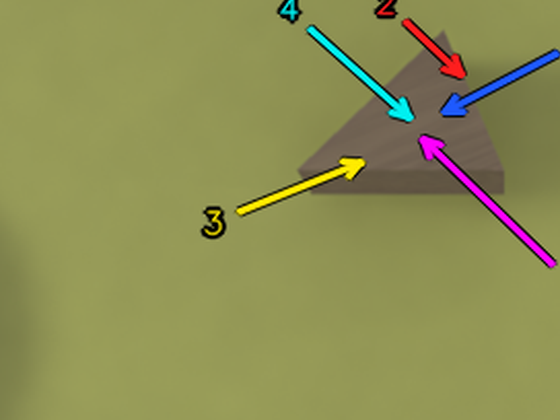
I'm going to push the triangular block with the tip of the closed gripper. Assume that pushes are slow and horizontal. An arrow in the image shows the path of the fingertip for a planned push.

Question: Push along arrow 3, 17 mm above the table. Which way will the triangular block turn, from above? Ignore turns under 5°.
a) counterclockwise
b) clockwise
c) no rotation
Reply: c
